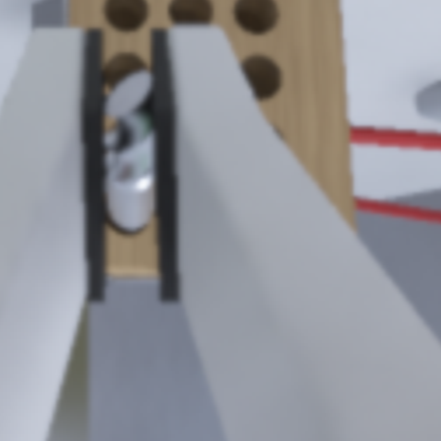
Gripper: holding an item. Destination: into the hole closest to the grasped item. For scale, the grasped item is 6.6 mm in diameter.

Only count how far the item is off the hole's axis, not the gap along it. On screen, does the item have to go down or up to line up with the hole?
Up
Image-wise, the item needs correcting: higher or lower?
Higher
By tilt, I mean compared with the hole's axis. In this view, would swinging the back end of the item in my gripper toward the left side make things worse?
Yes
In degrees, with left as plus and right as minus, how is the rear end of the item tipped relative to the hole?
+3.4°
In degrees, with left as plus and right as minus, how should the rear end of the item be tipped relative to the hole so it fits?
-3.4°
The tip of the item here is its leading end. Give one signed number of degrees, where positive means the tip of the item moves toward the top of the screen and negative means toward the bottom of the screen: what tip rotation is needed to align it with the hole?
5.4
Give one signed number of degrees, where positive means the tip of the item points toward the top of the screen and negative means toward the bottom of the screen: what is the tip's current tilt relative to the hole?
-5.4
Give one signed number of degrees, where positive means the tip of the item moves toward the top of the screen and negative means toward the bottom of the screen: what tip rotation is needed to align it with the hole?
5.4
